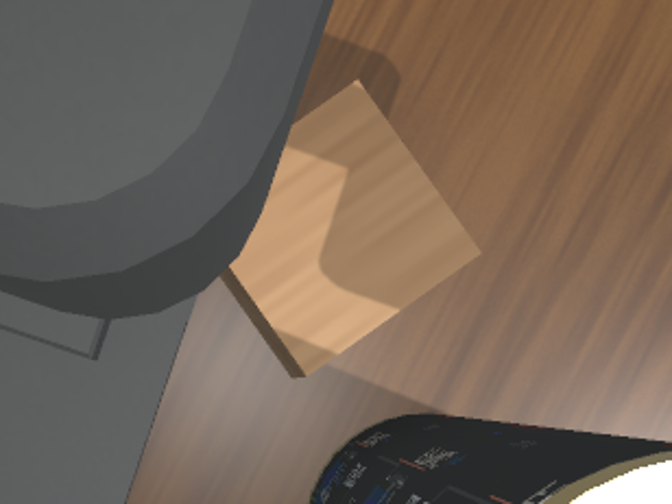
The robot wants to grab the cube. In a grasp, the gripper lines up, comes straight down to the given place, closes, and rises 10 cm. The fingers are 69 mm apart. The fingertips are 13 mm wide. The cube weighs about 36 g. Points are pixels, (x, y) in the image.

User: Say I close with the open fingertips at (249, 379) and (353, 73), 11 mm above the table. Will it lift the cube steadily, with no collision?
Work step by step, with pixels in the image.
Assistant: Way in: clear.
The fingers overlap it by 28 mm from their tips.
Width at the pads: 53 mm
Once gripped, the pads press on it about 5° from head-on.
Weight: about 36 g
Center of mass: (321, 243), 5 mm horizontally from the middle of where it's gripped
The pads can hold that.
Answer: Yes
